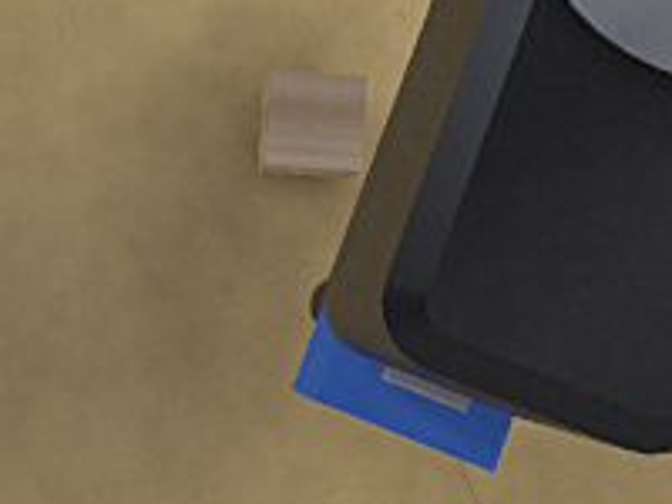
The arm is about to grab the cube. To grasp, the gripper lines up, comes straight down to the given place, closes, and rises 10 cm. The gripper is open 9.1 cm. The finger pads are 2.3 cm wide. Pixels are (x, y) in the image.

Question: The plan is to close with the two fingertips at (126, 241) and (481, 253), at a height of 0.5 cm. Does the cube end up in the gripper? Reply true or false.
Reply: false
